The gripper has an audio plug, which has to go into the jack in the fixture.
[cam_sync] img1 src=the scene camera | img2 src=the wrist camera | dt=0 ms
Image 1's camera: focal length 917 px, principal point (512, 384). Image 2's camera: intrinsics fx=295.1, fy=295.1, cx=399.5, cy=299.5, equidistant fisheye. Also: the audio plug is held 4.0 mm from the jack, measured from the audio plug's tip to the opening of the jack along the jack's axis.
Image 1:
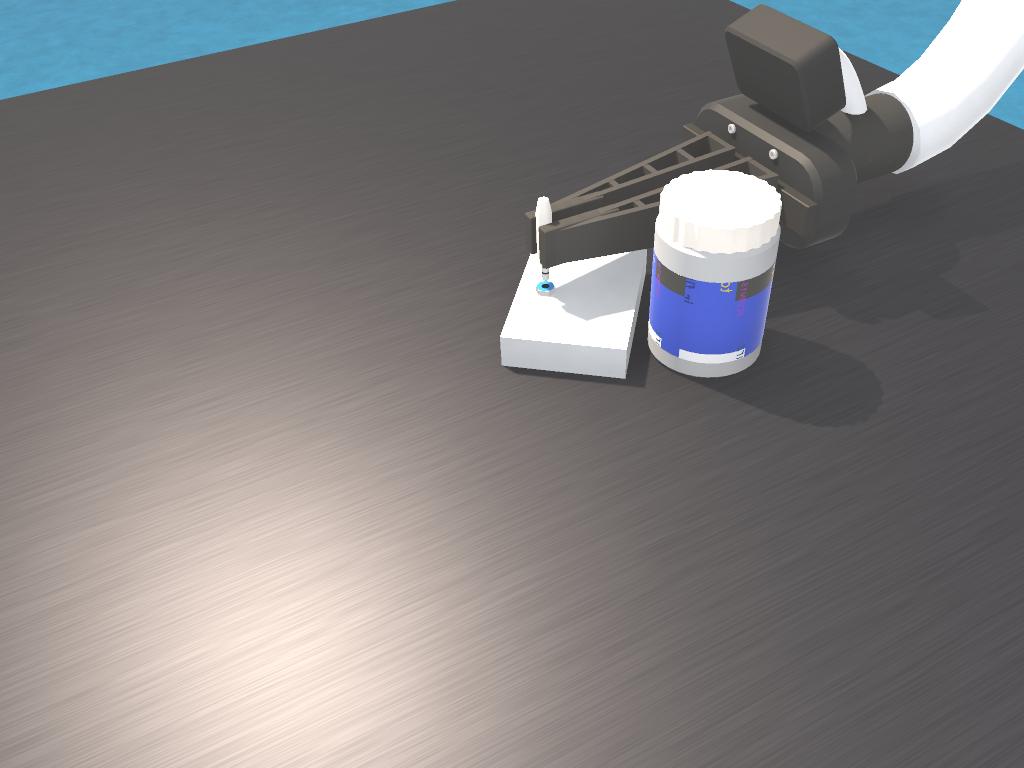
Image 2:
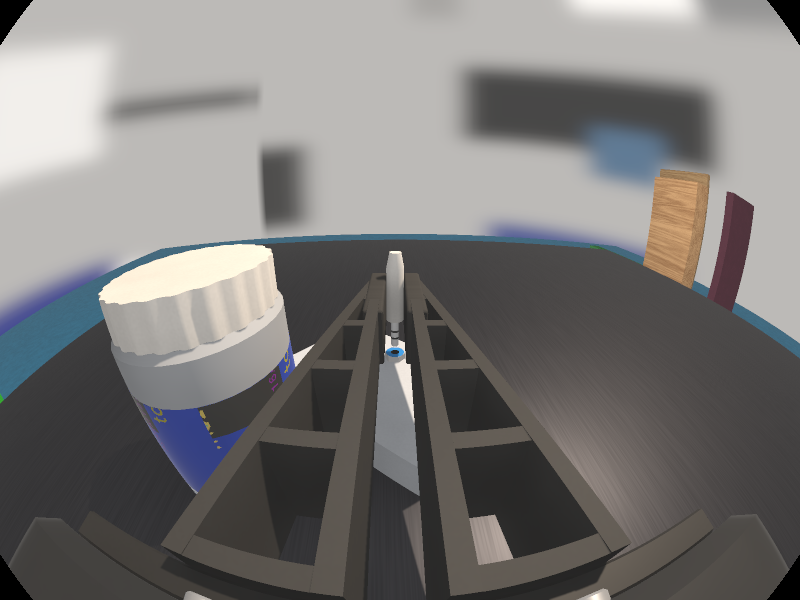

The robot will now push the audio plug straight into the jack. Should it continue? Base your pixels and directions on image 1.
Yes. It's lined up and straight, so slide it straight in.

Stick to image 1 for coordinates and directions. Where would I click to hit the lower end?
(545, 279)

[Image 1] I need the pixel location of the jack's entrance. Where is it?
(545, 286)

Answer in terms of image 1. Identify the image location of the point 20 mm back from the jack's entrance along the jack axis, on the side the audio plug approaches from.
(544, 252)

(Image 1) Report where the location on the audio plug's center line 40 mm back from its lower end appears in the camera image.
(543, 209)

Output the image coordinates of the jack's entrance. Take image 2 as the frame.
(394, 352)

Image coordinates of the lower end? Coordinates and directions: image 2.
(394, 345)

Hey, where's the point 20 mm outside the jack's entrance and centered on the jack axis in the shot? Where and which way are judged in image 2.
(394, 315)

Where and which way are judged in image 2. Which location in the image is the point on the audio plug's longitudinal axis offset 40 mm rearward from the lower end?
(395, 264)

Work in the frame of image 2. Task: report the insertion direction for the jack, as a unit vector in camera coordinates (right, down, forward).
[-0.01, 0.92, 0.38]

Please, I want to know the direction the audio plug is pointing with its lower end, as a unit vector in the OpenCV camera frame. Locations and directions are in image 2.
[-0.01, 0.93, 0.38]

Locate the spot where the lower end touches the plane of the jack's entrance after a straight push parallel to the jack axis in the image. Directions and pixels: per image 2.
(394, 352)

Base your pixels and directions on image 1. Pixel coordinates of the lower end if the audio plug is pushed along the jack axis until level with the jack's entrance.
(545, 286)
